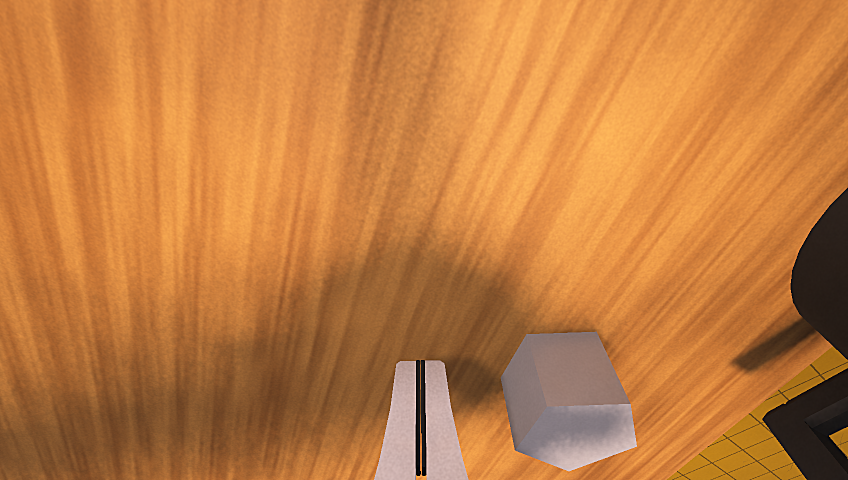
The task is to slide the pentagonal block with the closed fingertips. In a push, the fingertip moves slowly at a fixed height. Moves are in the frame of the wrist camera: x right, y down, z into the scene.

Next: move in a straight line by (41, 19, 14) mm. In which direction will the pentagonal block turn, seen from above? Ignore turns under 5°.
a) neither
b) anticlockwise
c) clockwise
b
